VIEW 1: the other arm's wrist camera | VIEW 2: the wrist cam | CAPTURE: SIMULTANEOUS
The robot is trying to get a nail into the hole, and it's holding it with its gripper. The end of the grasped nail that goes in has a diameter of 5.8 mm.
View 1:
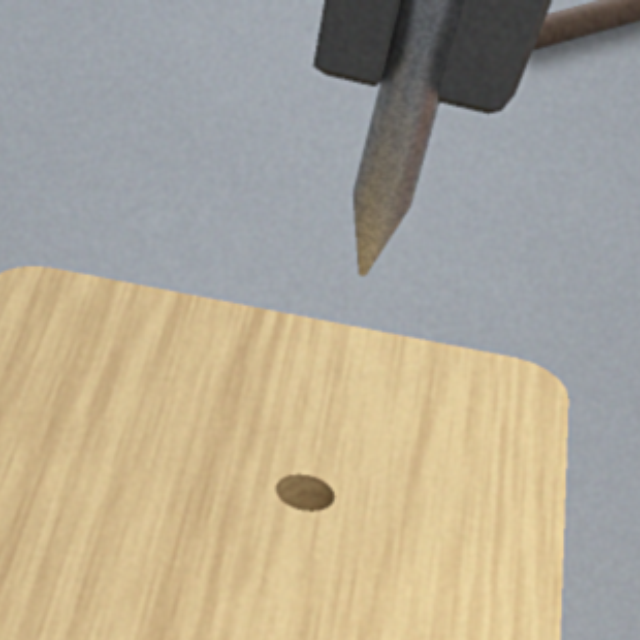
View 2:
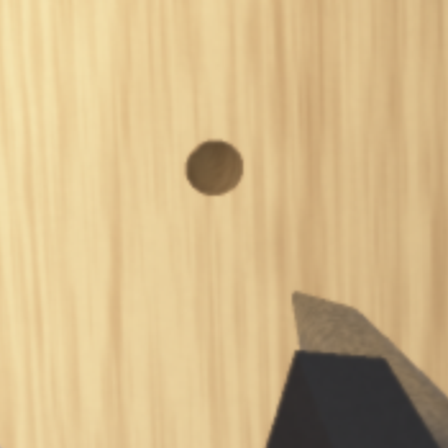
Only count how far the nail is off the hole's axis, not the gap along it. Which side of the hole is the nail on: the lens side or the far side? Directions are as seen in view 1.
the far side
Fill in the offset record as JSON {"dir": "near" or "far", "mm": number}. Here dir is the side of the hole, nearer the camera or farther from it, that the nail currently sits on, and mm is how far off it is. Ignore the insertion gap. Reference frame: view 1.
{"dir": "far", "mm": 4.0}
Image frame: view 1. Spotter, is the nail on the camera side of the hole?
No
